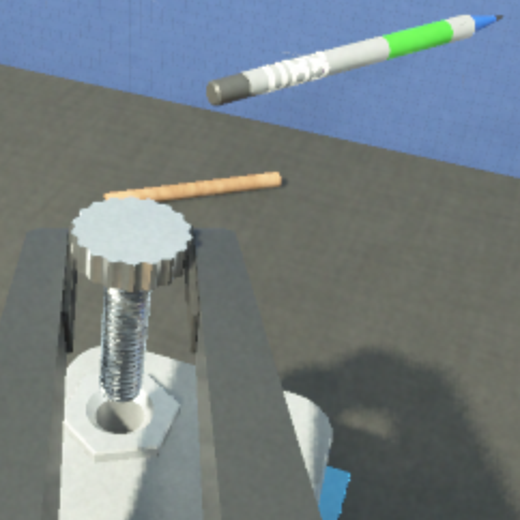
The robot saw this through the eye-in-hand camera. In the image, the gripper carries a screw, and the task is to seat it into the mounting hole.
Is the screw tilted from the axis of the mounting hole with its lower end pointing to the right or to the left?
Left
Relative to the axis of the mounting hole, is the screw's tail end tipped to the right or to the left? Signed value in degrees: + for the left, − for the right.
-3
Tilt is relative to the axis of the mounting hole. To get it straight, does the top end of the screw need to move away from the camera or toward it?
Toward
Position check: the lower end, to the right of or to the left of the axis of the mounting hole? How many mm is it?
Right, 0.1 mm
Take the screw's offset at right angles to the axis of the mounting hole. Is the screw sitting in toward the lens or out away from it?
in
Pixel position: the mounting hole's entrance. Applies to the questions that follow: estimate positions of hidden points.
(119, 409)
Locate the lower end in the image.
(120, 388)
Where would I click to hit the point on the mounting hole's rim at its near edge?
(120, 427)
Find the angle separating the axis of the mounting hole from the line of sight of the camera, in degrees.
43 degrees
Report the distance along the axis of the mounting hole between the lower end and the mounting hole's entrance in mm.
10.0 mm
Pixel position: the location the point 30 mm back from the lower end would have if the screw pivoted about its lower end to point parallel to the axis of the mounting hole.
(119, 258)
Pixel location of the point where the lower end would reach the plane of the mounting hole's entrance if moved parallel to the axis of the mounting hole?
(120, 425)
